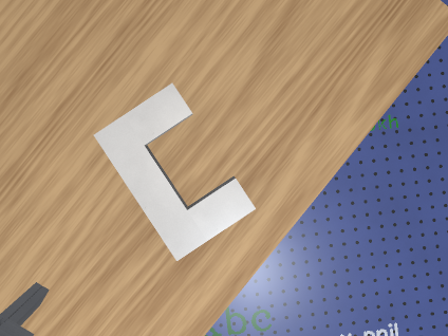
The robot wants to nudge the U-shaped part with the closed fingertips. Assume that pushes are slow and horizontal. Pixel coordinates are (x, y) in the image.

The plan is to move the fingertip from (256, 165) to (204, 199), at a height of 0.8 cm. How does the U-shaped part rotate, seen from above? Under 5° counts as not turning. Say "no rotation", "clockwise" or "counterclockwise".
clockwise
